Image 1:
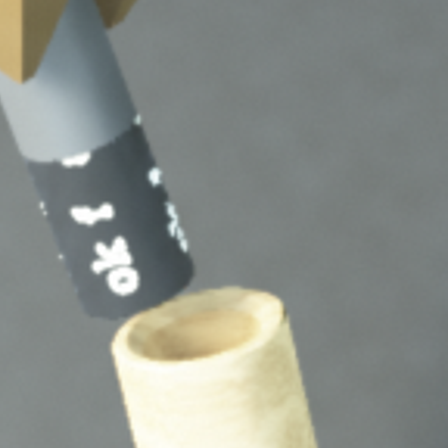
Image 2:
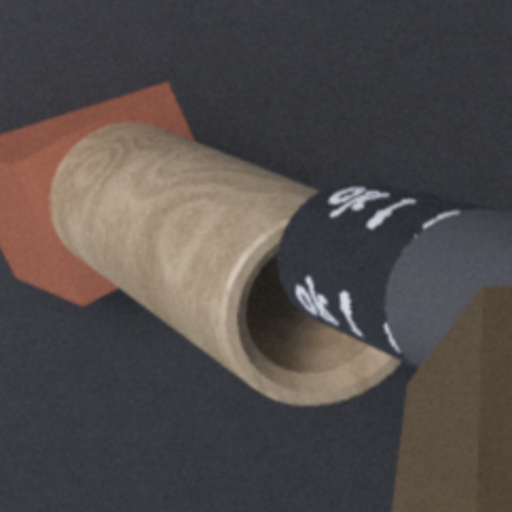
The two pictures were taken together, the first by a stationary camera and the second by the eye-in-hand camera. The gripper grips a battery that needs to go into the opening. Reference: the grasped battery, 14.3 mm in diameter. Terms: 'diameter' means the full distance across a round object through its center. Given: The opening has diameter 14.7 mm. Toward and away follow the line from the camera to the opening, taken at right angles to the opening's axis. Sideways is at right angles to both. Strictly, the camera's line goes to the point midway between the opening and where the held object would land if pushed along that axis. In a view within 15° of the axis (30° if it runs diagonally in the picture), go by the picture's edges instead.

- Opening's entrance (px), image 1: (199, 326)
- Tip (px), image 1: (139, 289)
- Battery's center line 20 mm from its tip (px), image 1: (84, 145)
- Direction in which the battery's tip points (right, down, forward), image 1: [0.24, 0.86, 0.46]
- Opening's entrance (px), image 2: (325, 309)
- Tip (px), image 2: (352, 254)
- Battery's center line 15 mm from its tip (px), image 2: (432, 281)
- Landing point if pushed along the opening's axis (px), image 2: (326, 242)
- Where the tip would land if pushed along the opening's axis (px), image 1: (147, 325)

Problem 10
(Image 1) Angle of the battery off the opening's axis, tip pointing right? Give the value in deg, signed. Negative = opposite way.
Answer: 7

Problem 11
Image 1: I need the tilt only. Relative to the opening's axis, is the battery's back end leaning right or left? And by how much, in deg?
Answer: 7 degrees left

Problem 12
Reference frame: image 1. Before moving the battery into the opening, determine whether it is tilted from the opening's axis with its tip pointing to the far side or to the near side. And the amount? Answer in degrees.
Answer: 0 degrees

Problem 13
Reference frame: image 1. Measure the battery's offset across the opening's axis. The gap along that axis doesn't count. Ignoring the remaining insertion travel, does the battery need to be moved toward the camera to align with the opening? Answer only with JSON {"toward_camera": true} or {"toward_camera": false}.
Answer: {"toward_camera": true}

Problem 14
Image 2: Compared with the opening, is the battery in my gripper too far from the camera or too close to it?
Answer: It's too close to the camera.

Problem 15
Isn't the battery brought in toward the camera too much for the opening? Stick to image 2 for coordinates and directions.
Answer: Yes

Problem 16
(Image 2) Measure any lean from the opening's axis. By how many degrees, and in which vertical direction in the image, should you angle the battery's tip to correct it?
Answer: 3° up

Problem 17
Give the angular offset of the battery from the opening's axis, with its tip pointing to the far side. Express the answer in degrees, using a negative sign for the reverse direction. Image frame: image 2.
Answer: 6

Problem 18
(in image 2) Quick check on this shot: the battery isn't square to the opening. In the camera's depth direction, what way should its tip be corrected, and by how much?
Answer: Toward the camera, 6°

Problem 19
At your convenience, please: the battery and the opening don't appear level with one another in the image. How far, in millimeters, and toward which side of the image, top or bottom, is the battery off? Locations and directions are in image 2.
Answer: Toward the top, 5.8 mm
